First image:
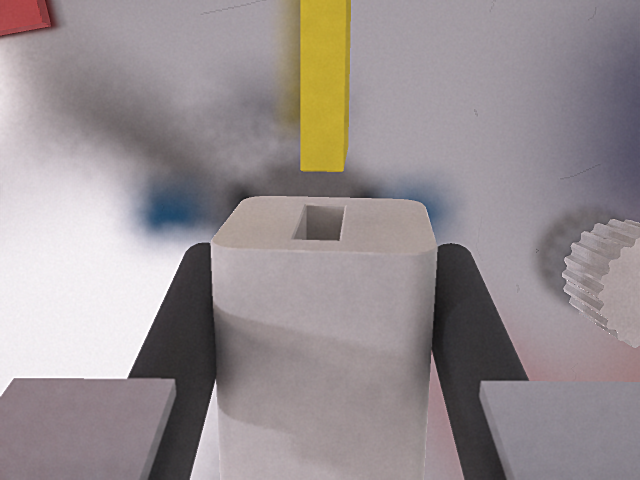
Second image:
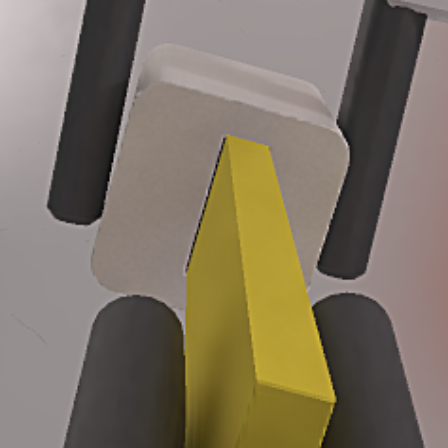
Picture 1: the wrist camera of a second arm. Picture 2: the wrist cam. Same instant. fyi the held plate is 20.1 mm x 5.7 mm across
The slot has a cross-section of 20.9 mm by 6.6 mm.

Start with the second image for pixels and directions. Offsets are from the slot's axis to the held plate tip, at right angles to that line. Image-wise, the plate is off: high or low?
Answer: High
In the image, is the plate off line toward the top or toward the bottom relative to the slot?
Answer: Toward the top
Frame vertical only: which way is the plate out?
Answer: Toward the top
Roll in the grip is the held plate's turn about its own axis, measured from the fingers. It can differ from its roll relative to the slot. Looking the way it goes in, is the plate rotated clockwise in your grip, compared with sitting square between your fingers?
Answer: Yes
